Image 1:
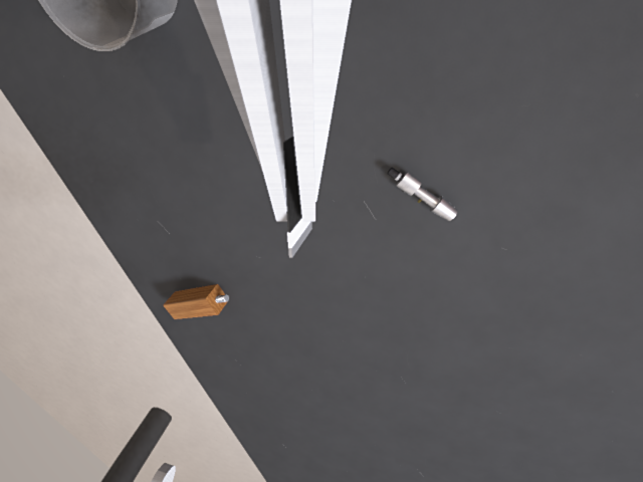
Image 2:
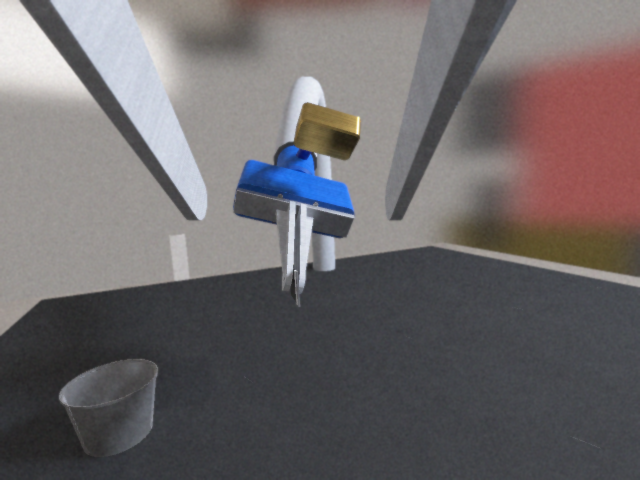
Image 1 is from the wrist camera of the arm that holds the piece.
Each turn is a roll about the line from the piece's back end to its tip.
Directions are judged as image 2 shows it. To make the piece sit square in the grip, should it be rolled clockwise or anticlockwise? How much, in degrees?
clockwise, 16 degrees

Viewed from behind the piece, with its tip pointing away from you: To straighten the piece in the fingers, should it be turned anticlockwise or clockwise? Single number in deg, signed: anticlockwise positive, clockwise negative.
16

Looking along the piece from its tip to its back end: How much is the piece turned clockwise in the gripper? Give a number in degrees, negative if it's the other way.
-16
